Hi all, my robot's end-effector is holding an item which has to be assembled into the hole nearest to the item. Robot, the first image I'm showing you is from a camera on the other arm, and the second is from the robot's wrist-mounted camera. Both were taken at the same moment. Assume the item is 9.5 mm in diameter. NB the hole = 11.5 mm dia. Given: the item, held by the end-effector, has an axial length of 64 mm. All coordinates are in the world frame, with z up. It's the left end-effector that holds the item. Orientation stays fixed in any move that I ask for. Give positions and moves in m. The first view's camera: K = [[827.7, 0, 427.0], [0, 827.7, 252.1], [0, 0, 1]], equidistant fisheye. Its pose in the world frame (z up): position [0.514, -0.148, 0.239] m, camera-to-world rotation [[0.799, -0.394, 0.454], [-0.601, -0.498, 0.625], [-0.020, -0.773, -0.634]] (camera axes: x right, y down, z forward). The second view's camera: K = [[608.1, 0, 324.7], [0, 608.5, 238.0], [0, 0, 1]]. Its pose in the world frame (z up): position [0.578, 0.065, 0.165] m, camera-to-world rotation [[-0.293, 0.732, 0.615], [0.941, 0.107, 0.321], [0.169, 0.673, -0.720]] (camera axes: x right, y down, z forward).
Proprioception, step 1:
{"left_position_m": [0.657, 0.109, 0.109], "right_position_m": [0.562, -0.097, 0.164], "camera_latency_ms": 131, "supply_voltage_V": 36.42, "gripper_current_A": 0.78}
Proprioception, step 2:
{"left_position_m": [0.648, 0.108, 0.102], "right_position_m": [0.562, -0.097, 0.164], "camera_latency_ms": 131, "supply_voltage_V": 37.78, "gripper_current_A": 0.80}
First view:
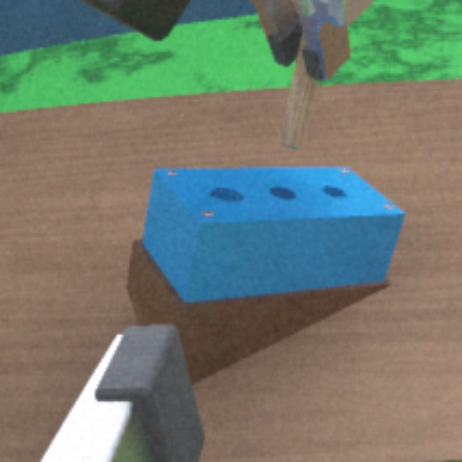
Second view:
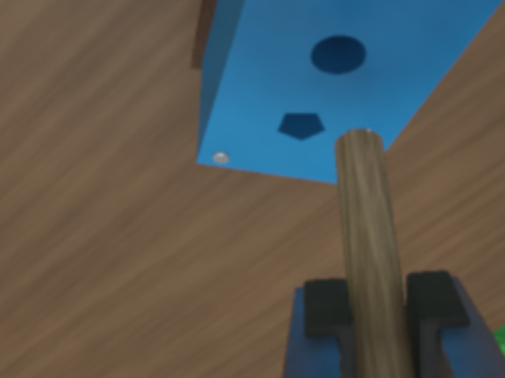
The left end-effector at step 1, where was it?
[0.657, 0.109, 0.109]
